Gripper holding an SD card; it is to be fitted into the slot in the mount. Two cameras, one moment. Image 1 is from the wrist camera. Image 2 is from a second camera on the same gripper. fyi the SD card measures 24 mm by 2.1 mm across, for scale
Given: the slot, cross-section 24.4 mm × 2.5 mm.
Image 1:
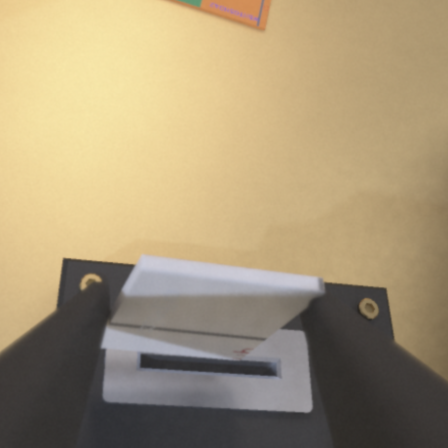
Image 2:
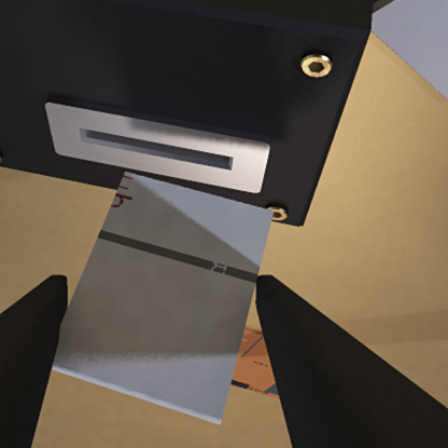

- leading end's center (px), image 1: (169, 348)
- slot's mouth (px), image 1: (210, 364)
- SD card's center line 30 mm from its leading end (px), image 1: (231, 279)
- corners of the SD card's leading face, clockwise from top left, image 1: (96, 334), (238, 348), (239, 360), (95, 347)
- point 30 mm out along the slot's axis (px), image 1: (263, 303)
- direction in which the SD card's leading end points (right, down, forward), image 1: [-0.30, 0.52, 0.80]
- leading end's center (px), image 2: (198, 193)
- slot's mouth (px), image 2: (155, 149)
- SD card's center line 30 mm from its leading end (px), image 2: (135, 378)
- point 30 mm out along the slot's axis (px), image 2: (103, 320)
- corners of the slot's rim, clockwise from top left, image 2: (83, 130), (229, 158), (228, 167), (84, 140)
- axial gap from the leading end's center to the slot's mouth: 6.7 mm
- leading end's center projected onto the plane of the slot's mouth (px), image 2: (206, 159)
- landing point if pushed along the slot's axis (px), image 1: (162, 359)
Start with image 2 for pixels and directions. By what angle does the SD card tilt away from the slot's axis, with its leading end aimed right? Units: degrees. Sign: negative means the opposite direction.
4
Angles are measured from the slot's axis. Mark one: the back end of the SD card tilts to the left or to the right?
left
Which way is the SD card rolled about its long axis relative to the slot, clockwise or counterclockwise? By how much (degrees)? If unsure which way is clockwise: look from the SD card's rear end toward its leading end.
0 deg
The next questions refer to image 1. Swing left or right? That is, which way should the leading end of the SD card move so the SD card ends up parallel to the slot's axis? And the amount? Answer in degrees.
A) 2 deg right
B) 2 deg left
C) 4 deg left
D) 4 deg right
D
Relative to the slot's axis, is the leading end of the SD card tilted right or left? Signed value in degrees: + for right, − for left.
-4
